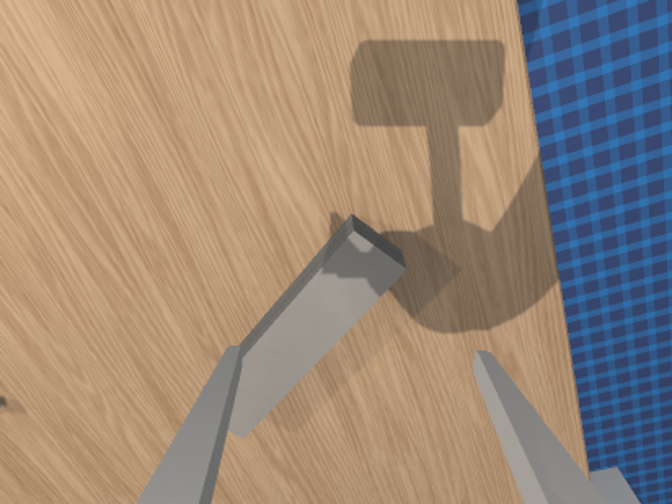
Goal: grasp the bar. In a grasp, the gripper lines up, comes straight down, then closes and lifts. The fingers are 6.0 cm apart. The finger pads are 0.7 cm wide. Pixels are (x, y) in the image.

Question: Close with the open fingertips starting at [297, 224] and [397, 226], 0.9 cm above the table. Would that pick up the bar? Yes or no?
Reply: No
